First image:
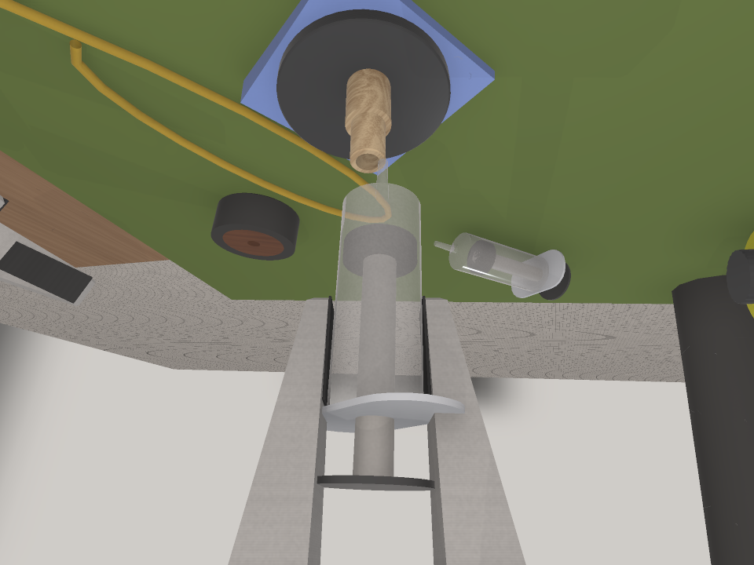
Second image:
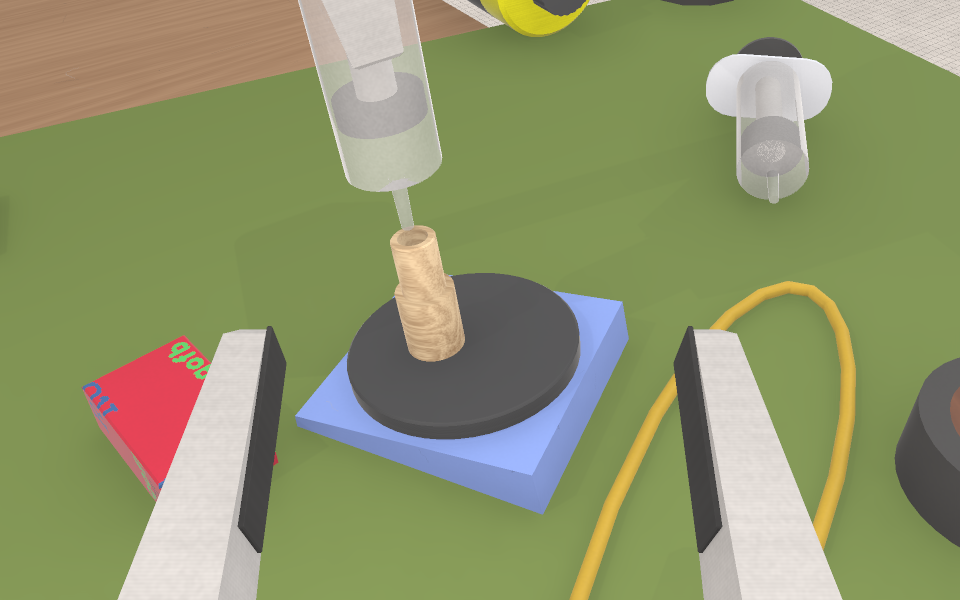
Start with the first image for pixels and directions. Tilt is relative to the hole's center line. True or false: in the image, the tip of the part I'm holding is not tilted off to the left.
True
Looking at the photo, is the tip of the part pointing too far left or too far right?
It's pointing too far right.
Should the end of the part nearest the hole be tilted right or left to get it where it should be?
left
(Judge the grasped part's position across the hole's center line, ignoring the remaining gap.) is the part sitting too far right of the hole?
yes
